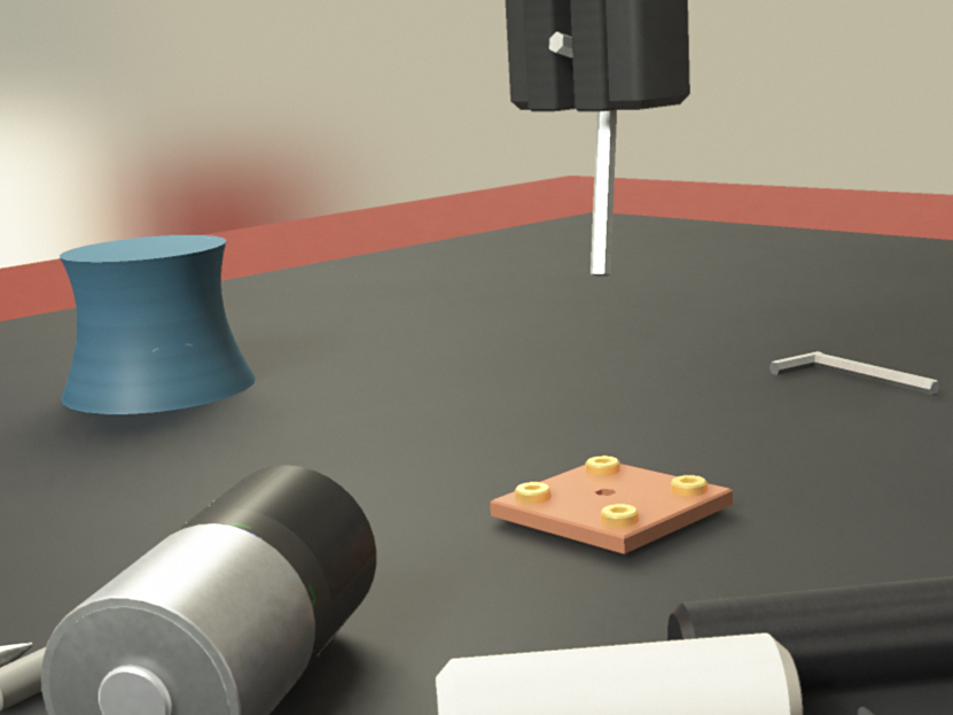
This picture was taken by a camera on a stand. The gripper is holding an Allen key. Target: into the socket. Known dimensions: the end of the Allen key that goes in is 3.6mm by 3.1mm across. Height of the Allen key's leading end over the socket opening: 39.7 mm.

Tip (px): (600, 275)
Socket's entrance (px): (605, 492)
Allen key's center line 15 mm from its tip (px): (604, 190)
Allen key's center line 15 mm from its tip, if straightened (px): (597, 189)
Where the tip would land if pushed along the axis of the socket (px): (608, 492)
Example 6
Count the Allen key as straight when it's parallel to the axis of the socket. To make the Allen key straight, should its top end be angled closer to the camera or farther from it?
It should be angled closer to the camera.
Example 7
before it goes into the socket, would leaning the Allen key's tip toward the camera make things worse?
yes
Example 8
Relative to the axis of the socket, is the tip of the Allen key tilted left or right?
Left
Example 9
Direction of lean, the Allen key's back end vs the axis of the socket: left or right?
Right
